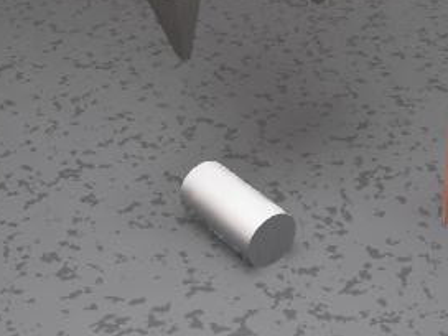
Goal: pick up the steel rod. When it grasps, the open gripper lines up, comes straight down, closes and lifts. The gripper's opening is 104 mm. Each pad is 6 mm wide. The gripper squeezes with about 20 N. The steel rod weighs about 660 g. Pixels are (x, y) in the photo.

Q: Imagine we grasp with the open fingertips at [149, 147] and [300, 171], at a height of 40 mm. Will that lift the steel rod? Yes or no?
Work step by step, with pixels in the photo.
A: Way in: clear.
Between the pads: nothing. They close 2 mm short of it.
Answer: No
